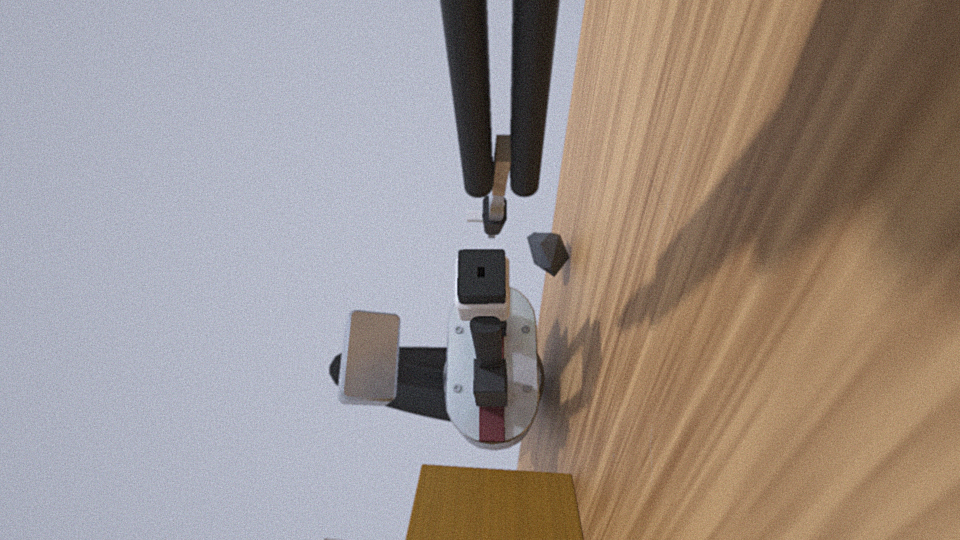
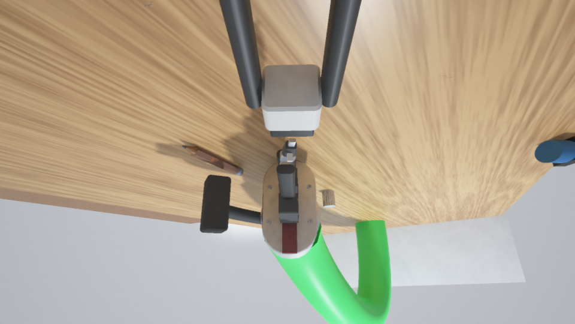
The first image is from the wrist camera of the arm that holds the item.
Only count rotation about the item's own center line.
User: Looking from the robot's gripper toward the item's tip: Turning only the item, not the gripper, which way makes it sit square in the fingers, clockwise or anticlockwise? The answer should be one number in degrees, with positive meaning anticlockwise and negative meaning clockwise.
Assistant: 0.2
